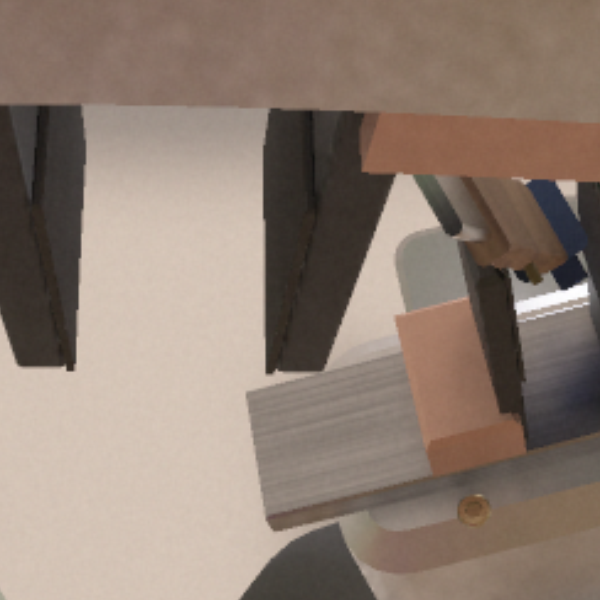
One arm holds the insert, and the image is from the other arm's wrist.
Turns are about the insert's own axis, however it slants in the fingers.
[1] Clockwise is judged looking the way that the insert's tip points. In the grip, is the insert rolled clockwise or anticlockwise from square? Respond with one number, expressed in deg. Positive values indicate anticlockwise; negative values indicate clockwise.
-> -15
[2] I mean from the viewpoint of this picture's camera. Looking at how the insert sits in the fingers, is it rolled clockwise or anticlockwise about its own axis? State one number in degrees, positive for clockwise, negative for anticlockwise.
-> -15
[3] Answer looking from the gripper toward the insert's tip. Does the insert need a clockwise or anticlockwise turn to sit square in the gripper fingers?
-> anticlockwise
